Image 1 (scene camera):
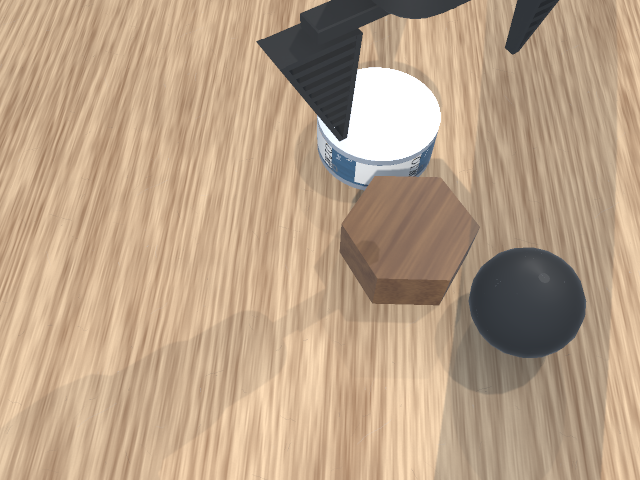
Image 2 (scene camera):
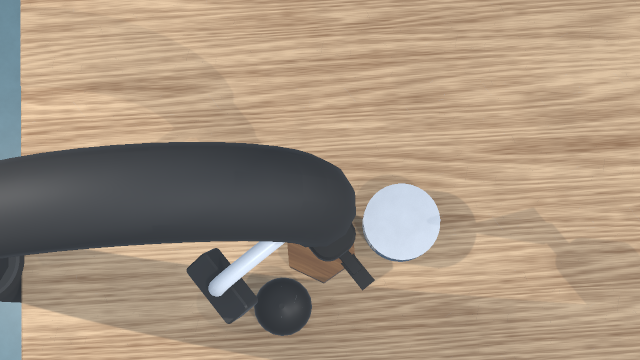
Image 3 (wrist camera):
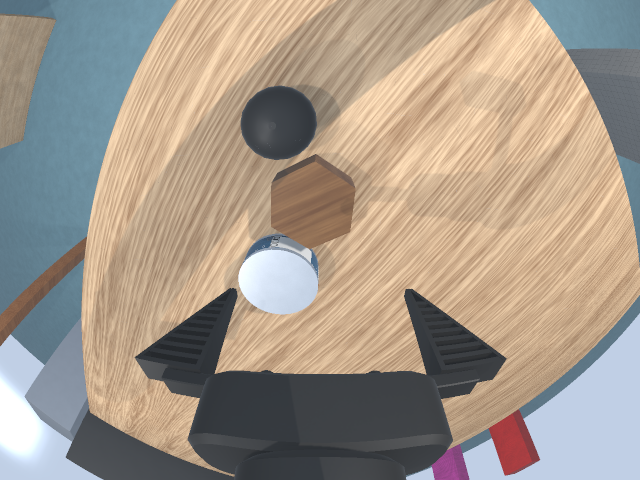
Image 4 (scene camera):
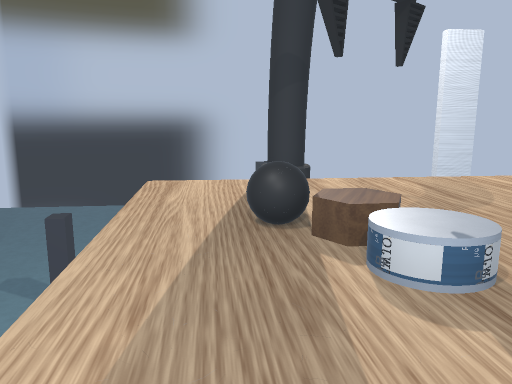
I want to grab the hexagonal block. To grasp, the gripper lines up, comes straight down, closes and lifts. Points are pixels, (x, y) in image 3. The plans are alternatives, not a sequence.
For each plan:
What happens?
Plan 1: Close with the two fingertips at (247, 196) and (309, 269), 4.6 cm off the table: The fingers miss it, and close on air.
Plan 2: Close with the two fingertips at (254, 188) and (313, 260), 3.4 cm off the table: It slips out as the fingers close.
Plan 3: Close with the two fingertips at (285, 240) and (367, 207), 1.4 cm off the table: A finger hits the can on the way in.
